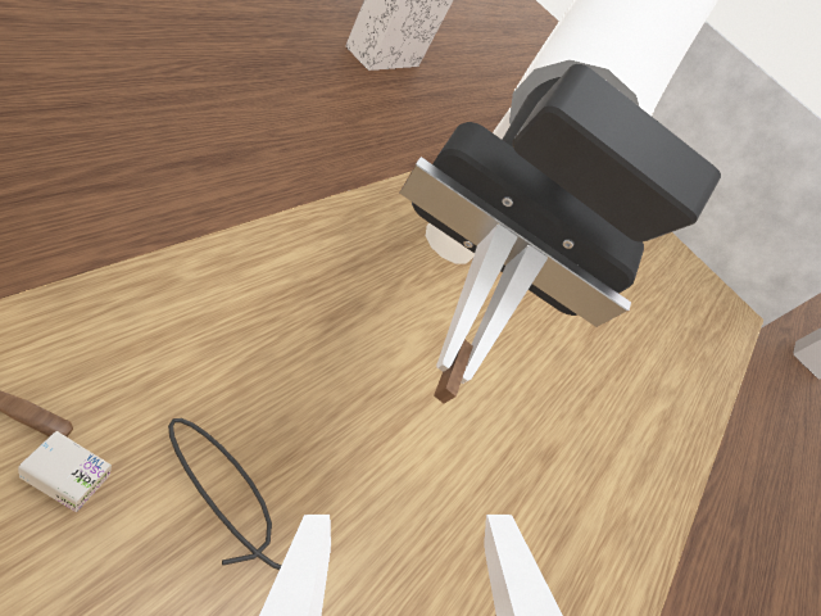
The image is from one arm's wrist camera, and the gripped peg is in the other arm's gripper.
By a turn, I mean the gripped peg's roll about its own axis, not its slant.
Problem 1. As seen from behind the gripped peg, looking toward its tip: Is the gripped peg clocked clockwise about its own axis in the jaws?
No
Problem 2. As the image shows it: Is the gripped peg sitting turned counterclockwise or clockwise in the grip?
Clockwise
